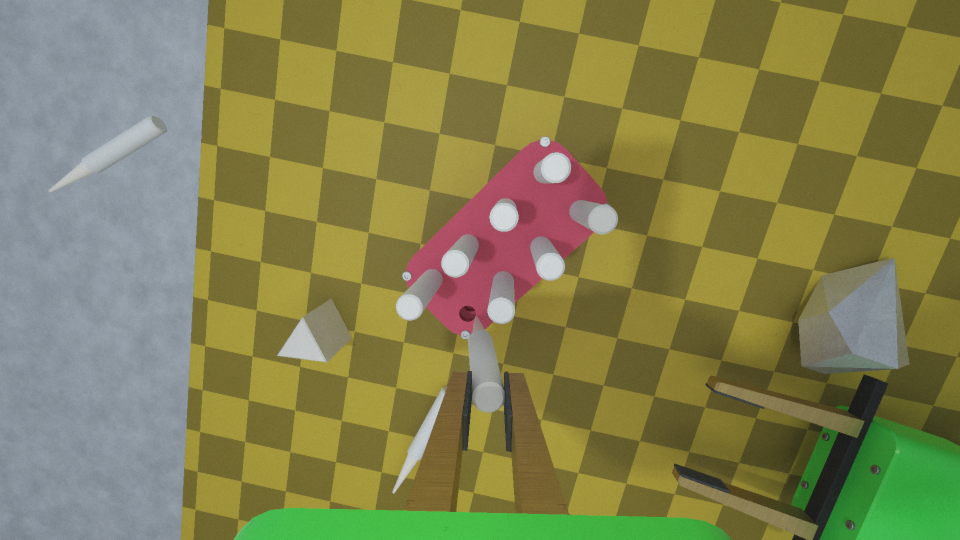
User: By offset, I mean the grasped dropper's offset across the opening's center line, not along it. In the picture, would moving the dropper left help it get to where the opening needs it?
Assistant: Yes

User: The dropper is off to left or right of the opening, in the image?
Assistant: Right

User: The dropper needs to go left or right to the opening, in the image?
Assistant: Left

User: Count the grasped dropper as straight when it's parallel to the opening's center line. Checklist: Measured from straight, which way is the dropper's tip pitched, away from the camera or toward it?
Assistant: The tip is pitched 3° away from the camera.

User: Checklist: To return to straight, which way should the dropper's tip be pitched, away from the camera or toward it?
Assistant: The tip should be pitched 3° toward the camera.

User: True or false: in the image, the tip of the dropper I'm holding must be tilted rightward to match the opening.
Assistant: True

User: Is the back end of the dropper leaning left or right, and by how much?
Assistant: Right, 7°

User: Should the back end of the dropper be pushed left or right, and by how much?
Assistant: Left, 7°
